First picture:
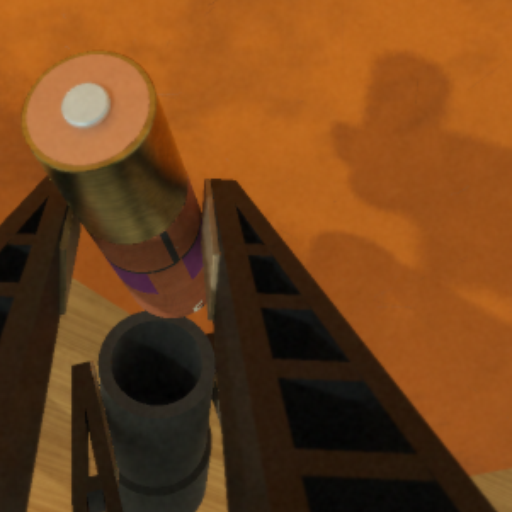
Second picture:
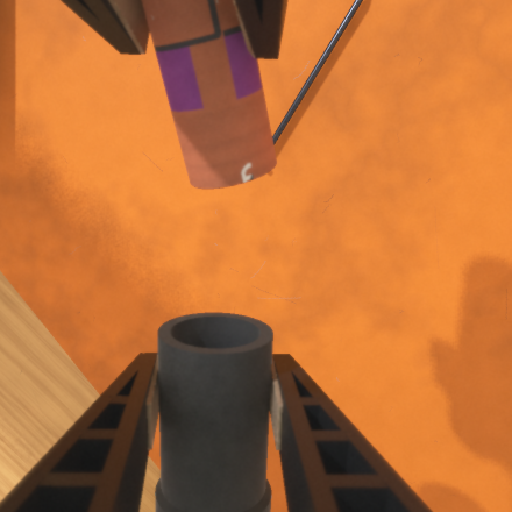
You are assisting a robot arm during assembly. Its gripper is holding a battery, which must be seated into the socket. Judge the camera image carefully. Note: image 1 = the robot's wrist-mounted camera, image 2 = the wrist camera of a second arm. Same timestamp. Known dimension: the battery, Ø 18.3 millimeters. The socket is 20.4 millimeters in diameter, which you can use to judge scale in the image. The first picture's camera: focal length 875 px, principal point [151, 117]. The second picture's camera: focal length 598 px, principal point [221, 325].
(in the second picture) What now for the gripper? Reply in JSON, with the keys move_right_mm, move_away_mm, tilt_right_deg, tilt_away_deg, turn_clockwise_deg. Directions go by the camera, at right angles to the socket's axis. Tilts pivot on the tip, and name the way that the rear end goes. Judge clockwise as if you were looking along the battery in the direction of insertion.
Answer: {"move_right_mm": -3.3, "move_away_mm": -0.5, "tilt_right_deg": 14, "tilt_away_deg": 10, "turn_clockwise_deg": 0}
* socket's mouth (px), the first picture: [156, 361]
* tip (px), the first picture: [173, 272]
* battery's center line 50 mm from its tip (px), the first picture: [114, 158]
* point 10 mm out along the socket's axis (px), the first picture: [157, 339]
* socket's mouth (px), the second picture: [215, 331]
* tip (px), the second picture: [233, 173]
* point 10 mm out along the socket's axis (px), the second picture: [216, 288]
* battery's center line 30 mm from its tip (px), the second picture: [197, 13]
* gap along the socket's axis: 34.6 mm
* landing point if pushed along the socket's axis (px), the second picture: [230, 330]
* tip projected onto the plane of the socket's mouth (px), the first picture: [170, 356]
